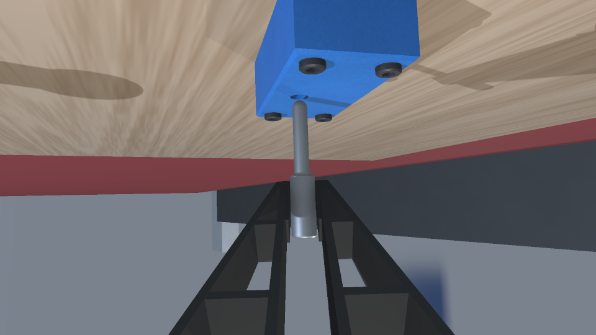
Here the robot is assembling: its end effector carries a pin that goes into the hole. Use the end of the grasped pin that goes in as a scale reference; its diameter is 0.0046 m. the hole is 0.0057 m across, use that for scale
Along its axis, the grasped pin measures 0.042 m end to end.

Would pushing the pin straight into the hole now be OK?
Yes. It's lined up and straight, so push it straight in.
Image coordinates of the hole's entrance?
(299, 97)
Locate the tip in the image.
(299, 100)
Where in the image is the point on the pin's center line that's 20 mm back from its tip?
(301, 164)
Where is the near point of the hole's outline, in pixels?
(299, 94)
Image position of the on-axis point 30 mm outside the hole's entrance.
(302, 193)
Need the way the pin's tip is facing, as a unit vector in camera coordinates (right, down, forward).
[-0.03, -1.00, 0.09]
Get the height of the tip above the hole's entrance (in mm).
1.1
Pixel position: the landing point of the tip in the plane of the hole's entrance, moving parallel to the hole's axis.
(299, 97)
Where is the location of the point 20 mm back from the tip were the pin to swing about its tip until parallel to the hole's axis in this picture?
(301, 164)
